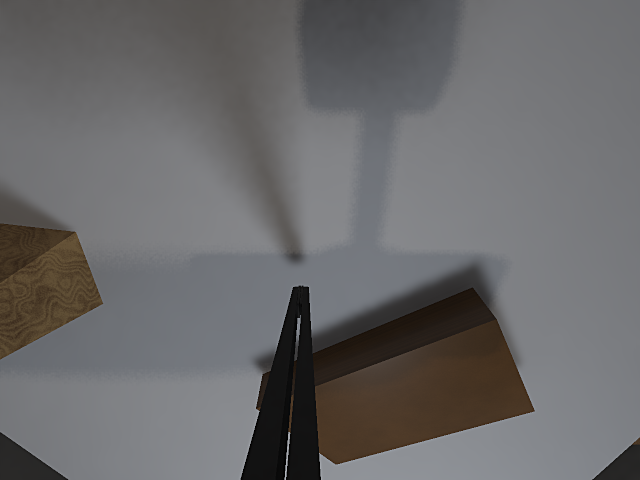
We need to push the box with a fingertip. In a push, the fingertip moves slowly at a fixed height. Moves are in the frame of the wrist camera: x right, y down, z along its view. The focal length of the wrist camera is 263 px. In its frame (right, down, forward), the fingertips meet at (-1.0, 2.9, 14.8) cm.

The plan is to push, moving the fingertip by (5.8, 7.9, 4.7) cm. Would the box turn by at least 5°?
No
